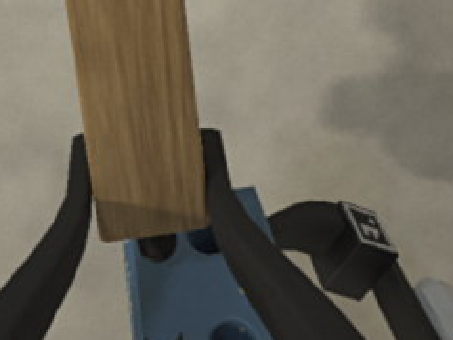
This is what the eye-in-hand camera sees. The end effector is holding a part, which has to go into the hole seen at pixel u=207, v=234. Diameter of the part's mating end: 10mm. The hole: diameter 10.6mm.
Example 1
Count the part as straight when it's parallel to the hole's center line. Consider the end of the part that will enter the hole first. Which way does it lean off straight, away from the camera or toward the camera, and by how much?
Away from the camera, 3°

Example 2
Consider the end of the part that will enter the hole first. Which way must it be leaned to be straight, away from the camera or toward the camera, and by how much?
Toward the camera, 3°

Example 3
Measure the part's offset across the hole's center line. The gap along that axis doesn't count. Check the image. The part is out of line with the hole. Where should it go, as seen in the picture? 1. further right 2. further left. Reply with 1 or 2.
1

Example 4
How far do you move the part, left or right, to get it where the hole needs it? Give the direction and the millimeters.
13 mm right

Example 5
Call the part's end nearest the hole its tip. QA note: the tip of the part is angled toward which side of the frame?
Right

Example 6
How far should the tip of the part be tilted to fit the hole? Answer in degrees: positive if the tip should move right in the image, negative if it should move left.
-4°

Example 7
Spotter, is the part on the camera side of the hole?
Yes

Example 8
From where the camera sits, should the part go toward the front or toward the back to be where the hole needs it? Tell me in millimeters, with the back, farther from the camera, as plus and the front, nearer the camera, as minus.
+8 mm

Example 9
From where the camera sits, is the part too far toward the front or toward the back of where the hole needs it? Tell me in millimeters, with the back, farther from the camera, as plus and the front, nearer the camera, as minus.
-8 mm
